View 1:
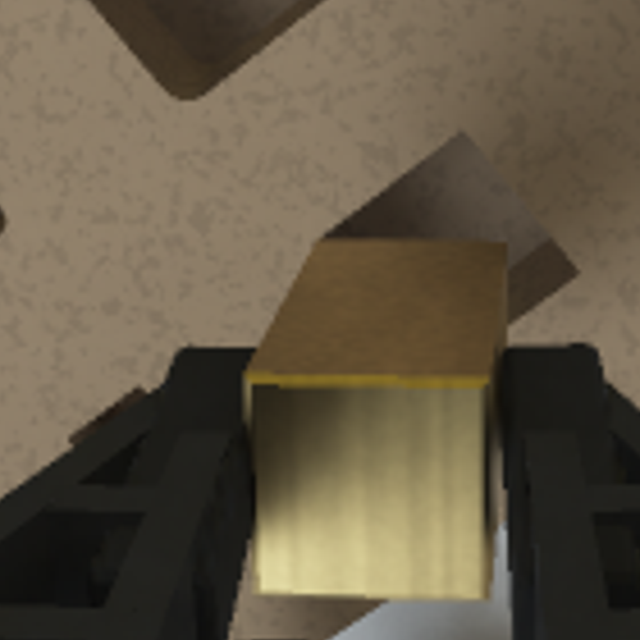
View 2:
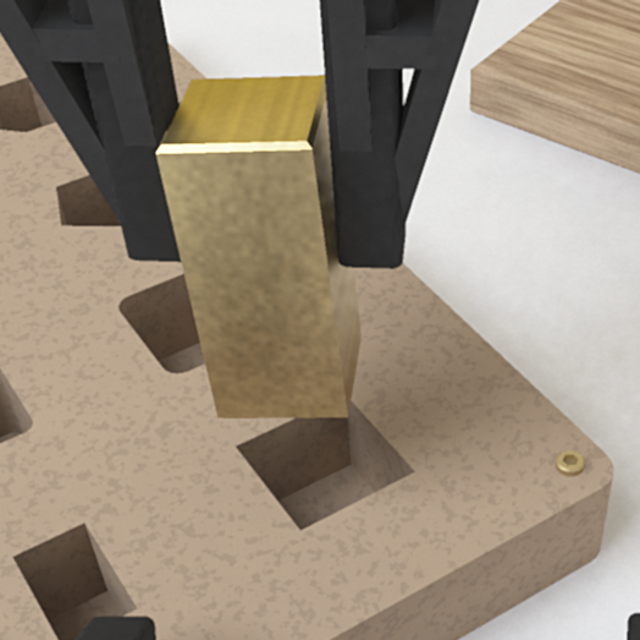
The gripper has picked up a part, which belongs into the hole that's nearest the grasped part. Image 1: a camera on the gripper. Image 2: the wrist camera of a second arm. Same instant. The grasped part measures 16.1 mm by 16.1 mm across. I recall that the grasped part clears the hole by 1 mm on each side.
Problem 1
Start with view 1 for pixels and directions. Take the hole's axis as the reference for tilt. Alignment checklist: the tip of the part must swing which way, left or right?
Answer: left
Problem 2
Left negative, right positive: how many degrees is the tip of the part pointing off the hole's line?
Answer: 4°
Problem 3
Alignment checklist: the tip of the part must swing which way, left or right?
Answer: left
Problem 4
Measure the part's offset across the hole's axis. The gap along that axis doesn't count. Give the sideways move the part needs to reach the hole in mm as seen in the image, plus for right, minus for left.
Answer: +3 mm
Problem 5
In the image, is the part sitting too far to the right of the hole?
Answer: No
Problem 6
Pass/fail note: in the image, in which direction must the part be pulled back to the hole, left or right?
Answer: Right
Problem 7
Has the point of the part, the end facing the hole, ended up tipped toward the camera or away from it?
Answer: Away from it
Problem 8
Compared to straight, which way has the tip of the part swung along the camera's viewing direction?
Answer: Away from the camera
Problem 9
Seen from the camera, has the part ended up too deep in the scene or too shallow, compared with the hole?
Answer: Too deep
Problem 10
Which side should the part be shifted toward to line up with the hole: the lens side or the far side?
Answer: the lens side
